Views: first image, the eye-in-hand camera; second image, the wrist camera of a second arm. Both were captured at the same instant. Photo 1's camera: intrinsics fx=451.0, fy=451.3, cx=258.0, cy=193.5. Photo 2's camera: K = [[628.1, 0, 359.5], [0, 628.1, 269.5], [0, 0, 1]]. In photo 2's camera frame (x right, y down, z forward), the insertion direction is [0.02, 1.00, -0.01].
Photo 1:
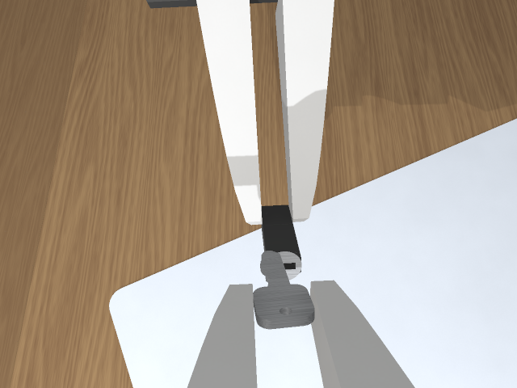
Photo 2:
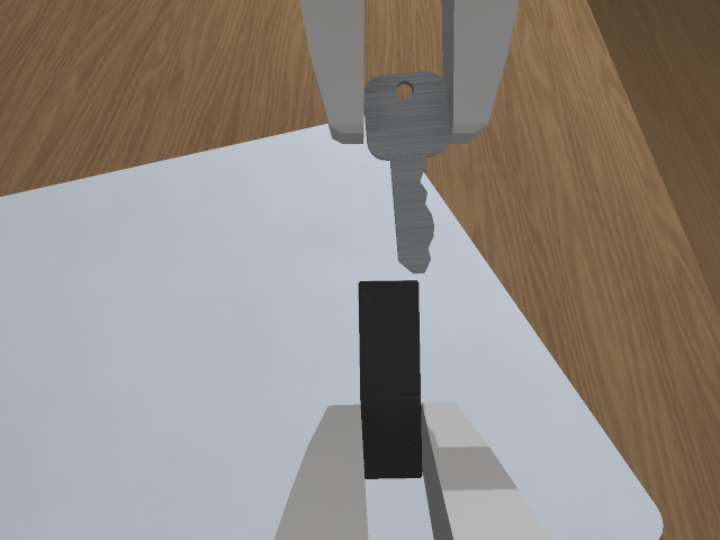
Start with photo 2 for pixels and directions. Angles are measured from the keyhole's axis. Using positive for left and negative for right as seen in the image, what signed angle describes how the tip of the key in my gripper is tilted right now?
-4°
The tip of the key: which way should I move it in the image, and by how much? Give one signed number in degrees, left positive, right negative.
4°
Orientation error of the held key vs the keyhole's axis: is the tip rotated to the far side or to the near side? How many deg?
6° to the far side
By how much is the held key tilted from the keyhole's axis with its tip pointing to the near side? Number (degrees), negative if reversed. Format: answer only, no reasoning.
-6
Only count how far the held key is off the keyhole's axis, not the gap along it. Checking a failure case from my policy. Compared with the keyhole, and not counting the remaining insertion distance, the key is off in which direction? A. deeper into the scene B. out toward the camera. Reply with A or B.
B
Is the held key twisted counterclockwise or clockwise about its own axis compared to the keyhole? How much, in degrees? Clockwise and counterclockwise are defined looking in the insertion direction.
0°
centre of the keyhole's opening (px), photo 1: [284, 266]
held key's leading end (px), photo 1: [267, 253]
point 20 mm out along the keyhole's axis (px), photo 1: [289, 298]
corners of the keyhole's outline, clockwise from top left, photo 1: [272, 263], [295, 262], [295, 269], [272, 270]
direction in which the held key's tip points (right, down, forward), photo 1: [-0.12, -0.35, 0.93]
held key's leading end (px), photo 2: [418, 273]
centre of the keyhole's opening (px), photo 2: [387, 280]
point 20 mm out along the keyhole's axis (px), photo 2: [386, 198]
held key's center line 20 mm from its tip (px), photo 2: [411, 185]
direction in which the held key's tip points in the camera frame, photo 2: [0.09, 0.99, 0.08]
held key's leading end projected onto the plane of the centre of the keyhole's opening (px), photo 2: [418, 280]
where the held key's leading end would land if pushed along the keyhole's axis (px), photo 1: [267, 251]
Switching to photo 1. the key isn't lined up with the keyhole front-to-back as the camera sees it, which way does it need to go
back, away from the camera
